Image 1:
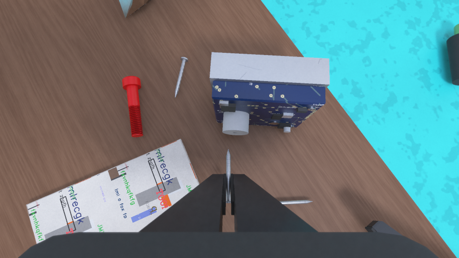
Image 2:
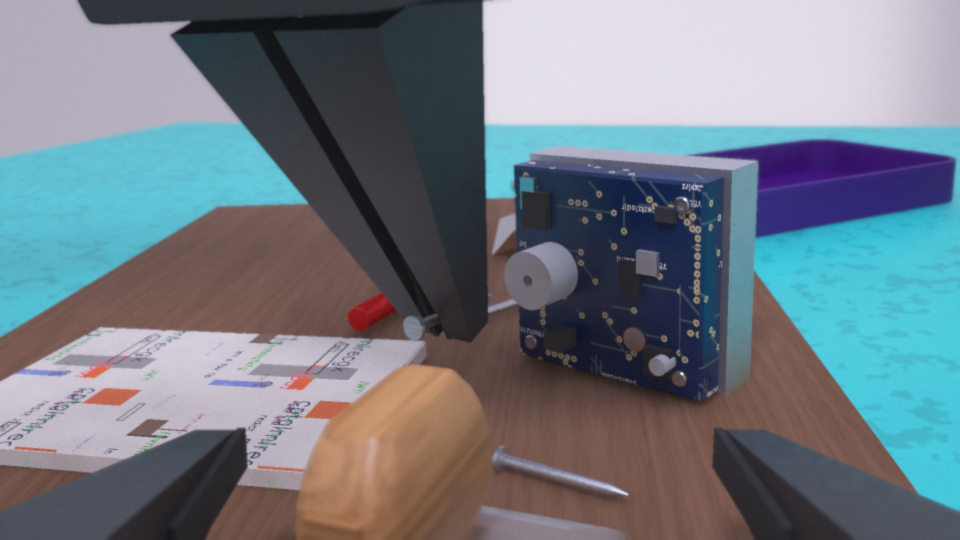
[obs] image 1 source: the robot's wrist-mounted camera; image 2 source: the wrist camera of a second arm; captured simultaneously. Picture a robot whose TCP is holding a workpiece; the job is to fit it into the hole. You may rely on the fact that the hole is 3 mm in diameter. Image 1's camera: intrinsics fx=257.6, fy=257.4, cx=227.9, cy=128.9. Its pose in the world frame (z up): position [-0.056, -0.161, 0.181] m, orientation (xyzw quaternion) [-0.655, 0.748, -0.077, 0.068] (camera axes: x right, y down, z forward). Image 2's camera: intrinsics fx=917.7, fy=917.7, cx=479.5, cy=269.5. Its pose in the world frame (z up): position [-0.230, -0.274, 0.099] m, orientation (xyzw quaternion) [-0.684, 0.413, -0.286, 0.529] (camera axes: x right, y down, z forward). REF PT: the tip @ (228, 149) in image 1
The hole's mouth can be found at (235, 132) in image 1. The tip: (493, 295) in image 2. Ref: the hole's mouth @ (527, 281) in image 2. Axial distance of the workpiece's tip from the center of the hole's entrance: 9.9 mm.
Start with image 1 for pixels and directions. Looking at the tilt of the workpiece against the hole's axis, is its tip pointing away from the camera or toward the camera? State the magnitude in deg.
1° away

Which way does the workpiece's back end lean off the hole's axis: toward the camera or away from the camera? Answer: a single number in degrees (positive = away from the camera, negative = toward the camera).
-1

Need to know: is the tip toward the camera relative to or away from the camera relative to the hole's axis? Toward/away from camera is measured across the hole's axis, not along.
away

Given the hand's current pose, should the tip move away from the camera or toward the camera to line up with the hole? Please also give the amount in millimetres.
2 mm toward

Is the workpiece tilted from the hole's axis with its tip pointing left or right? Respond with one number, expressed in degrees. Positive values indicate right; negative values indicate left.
-3

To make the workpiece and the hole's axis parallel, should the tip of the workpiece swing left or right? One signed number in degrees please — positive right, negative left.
+3
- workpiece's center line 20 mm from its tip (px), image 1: (228, 183)
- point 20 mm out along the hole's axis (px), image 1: (233, 166)
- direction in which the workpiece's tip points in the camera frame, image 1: [0.00, -0.97, 0.23]
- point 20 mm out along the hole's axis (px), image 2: (477, 301)
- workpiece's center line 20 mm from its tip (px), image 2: (443, 315)
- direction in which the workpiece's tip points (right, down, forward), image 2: [0.61, -0.23, 0.76]
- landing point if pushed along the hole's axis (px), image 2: (516, 285)
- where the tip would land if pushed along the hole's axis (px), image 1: (229, 133)
